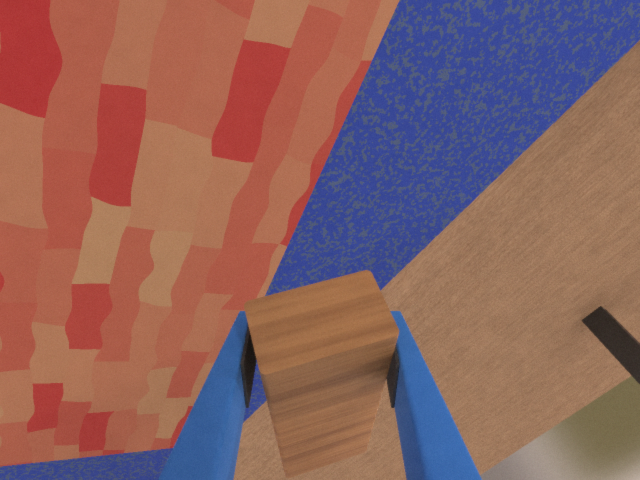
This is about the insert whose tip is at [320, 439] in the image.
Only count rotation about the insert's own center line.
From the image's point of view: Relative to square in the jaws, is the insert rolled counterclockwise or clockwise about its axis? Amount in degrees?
counterclockwise, 17.5°

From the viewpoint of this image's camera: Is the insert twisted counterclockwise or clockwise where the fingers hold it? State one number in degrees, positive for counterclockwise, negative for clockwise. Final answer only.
17.5

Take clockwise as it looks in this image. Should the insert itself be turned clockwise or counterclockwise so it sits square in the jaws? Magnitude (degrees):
clockwise, 17.5°

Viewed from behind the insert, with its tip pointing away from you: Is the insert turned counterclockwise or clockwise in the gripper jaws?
counterclockwise
